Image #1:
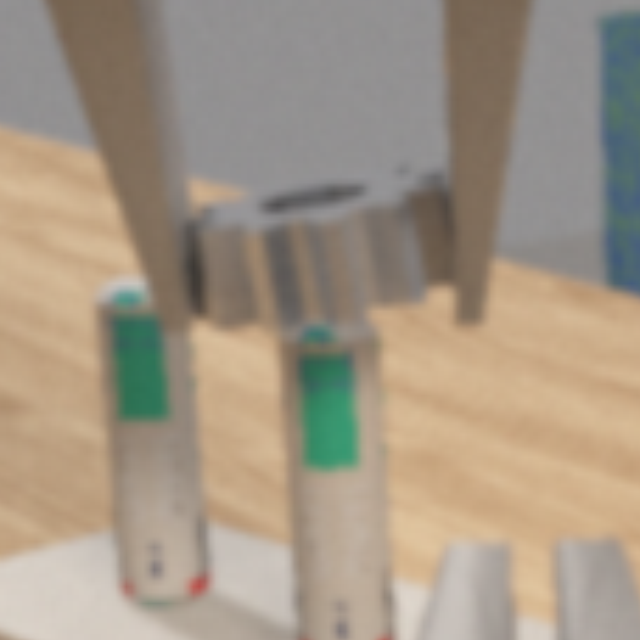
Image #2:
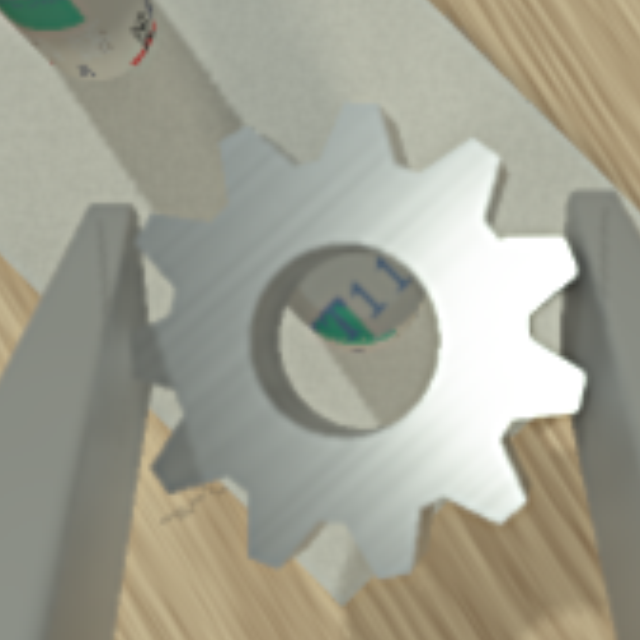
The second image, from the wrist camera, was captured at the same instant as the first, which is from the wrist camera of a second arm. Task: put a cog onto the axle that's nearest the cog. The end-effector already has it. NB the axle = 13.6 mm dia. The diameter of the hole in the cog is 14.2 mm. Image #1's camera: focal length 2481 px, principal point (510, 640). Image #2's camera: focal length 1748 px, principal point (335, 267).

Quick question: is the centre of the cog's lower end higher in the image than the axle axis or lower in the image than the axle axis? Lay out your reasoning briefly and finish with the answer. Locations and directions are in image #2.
Leading end at (366, 339), axle at (352, 258)
Gap along the axis ≈ 4.5 mm
Pushed straight on, it lands at (367, 341)
Its miss has a component of 83.2 px toward the bottom of the picture
Scale that way ≈ 12.1 px/mm
Offset = 83.2 / 12.1 = 6.9 mm
Answer: lower

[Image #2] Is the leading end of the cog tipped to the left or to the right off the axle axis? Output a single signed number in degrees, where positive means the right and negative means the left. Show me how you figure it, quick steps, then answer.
Leading end at (366, 339)
10 mm back along its center line: (349, 340)
If it were straight, that would be at (365, 336)
The difference has a component of 16.1 px to the left
At about 13.4 px/mm, that's 16.1 / 13.4 = 1.2 mm
Its upper end leans asin(1.2 / 10) = 7° that way, so its leading end points to the right
Answer: 7

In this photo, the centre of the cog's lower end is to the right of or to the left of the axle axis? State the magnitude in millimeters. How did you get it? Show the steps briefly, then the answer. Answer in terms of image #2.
Leading end at (366, 339), axle at (352, 258)
Gap along the axis ≈ 4.5 mm
Pushed straight on, it lands at (367, 341)
Its miss has a component of 14.4 px to the right
Scale that way ≈ 12.04 px/mm
Offset = 14.4 / 12.04 = 1.2 mm
Answer: right, 1.2 mm

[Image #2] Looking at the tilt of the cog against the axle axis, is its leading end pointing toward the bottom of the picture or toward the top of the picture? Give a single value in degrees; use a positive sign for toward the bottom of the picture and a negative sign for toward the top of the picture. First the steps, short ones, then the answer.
Leading end at (366, 339)
10 mm back along its center line: (349, 340)
If it were straight, that would be at (365, 336)
The difference has a component of 4.1 px toward the bottom of the picture
At about 13.48 px/mm, that's 4.1 / 13.48 = 0.3 mm
Its upper end leans asin(0.3 / 10) = 2° that way, so its leading end points toward the top of the picture
Answer: -2
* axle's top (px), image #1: (327, 319)
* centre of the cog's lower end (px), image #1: (330, 295)
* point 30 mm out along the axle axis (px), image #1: (313, 88)
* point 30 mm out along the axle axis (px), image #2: (345, 224)
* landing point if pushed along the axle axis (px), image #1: (332, 330)

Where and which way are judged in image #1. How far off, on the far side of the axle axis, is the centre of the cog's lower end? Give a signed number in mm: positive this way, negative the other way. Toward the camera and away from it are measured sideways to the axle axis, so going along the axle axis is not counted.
-7.0
